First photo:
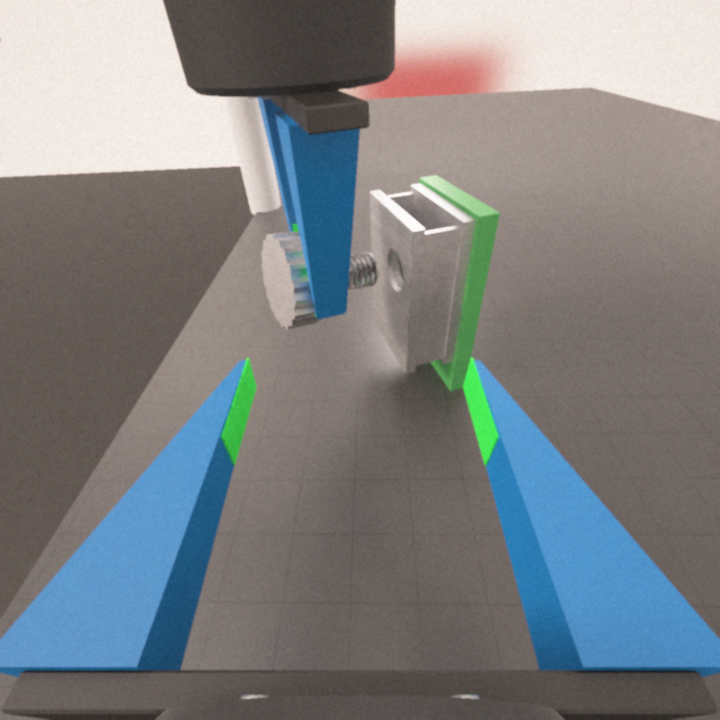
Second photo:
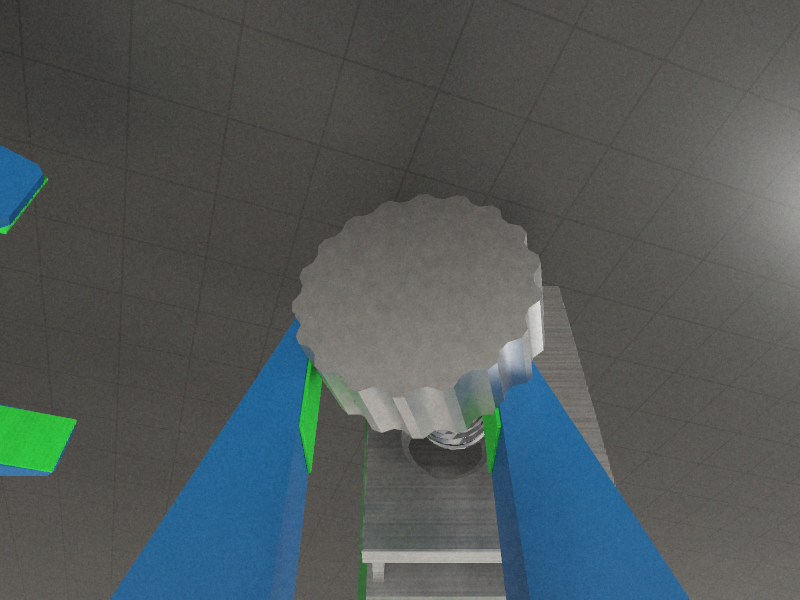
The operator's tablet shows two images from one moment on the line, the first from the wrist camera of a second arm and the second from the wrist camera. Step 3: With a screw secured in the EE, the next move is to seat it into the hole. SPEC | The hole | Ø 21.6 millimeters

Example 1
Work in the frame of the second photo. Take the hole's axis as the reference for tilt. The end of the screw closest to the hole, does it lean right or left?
It leans right.

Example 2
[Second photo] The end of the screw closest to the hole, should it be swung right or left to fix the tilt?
It should be swung left.

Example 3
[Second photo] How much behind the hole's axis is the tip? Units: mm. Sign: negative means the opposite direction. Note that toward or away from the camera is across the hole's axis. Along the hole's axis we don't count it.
-3

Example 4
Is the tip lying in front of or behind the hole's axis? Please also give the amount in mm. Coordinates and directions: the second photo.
in front, 3 mm

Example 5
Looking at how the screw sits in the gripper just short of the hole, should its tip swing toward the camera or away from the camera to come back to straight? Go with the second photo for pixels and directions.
Its tip should swing 11° toward the camera.

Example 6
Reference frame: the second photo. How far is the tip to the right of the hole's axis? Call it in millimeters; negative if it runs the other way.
+2

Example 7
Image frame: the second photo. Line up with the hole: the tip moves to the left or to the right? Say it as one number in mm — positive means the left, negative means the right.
+2
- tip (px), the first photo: (370, 269)
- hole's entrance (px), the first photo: (394, 270)
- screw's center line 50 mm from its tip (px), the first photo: (288, 281)
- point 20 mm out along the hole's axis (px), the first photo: (362, 276)
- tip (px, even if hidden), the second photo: (456, 415)
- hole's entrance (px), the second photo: (446, 438)
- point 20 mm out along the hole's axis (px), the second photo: (450, 394)
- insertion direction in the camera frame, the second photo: [0.00, 0.73, 0.68]
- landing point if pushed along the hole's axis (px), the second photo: (452, 447)
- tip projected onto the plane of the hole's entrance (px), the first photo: (394, 264)

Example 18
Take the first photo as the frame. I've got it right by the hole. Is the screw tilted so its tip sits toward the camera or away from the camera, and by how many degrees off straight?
Tip away from the camera, 16°

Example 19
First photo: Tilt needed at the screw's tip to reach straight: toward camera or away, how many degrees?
Toward, 16°

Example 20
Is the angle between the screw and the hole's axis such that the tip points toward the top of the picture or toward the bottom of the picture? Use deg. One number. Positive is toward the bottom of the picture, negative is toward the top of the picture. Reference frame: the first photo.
+2

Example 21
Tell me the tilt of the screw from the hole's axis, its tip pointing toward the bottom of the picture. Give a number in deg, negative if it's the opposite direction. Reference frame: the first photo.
+2
